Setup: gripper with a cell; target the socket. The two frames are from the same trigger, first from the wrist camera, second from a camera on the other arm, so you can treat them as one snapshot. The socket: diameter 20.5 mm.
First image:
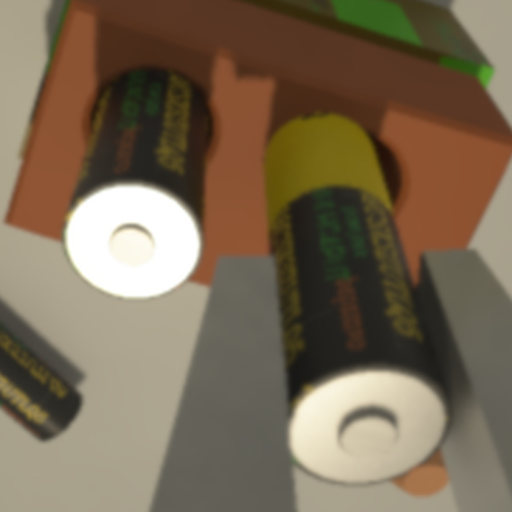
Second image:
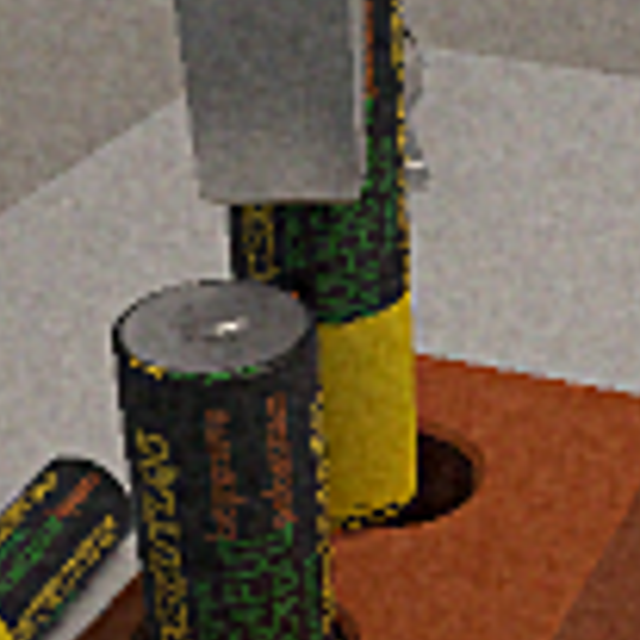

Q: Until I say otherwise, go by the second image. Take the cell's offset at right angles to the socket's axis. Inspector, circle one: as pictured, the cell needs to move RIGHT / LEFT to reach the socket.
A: Right
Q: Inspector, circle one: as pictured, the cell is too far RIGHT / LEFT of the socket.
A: Left
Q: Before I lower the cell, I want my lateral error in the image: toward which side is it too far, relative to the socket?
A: The left.
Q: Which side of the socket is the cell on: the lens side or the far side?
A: the lens side
